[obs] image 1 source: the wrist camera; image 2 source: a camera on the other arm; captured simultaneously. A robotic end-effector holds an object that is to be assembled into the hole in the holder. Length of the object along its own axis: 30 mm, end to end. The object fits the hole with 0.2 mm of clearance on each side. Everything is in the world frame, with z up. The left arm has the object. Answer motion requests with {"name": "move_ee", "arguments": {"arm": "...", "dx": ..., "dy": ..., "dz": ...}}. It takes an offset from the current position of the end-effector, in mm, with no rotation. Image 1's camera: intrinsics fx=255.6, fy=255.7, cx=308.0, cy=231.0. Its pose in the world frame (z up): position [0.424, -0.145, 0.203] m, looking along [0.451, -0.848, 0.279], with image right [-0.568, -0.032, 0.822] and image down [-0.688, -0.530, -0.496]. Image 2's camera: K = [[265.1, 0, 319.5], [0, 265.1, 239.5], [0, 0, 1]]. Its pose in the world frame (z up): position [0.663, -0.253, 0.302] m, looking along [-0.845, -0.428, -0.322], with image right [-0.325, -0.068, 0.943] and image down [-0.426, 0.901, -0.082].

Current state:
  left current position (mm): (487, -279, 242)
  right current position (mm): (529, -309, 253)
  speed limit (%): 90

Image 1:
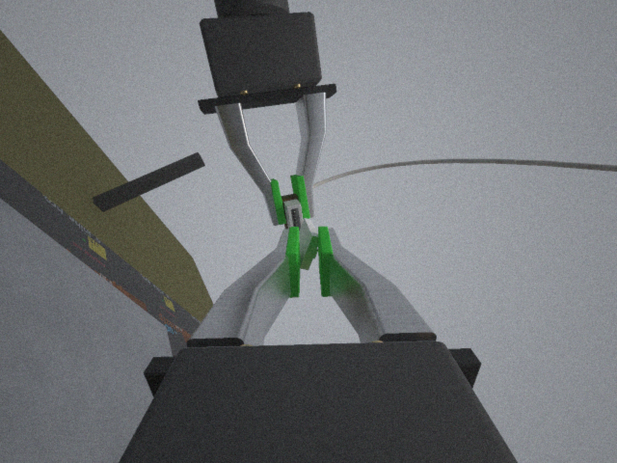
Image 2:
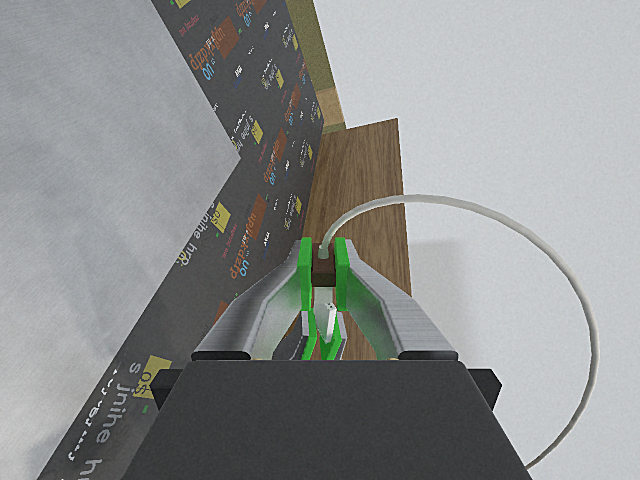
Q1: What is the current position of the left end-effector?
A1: (487, -279, 242)

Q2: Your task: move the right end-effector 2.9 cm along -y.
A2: {"name": "move_ee", "arguments": {"arm": "right", "dx": 0, "dy": -29, "dz": 0}}

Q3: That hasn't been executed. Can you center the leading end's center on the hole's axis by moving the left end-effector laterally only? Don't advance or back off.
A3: {"name": "move_ee", "arguments": {"arm": "left", "dx": 2, "dy": 3, "dz": 0}}
